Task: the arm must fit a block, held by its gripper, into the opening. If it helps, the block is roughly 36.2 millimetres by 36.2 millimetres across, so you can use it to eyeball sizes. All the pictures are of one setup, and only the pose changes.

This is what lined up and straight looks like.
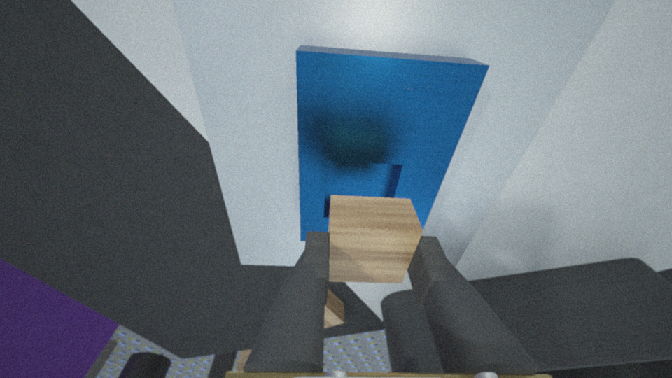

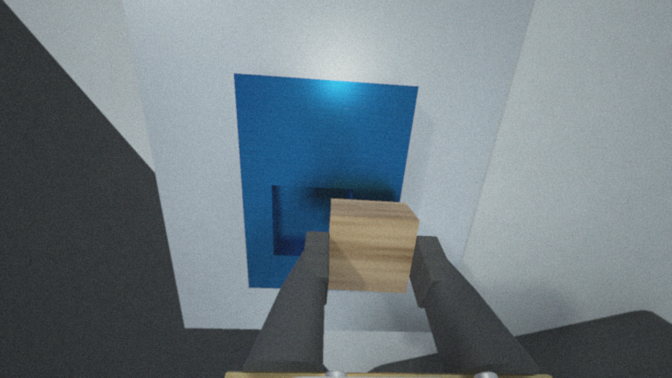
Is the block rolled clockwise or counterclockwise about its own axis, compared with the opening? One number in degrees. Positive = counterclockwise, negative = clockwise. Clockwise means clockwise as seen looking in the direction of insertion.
0
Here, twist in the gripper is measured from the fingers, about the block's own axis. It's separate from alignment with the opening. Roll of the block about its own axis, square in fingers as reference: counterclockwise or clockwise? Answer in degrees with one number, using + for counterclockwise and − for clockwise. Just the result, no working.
0
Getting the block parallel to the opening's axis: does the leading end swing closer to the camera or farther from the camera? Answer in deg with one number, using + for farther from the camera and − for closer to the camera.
-2
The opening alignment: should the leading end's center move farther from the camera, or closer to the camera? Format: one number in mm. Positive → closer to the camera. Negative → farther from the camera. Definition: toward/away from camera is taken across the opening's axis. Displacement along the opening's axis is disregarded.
4
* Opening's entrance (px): (311, 223)
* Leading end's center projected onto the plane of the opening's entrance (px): (362, 226)
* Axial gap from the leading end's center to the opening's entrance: 9 mm

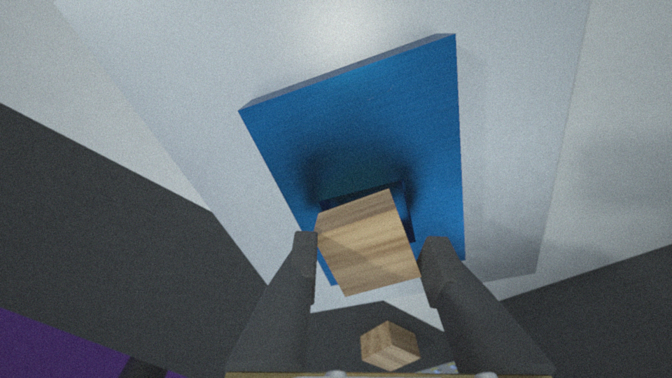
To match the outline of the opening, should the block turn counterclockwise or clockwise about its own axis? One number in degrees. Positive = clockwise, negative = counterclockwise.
6
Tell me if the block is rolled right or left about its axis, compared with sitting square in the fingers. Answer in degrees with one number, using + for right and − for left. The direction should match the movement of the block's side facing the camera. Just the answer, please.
-27
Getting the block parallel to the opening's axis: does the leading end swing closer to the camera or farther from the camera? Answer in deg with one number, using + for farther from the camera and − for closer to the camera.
-10
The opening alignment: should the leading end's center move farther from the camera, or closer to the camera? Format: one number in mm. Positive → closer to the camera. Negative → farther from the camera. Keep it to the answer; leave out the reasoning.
2
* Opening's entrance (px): (369, 222)
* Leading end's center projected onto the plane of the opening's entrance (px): (365, 226)
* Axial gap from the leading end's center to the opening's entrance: 4 mm
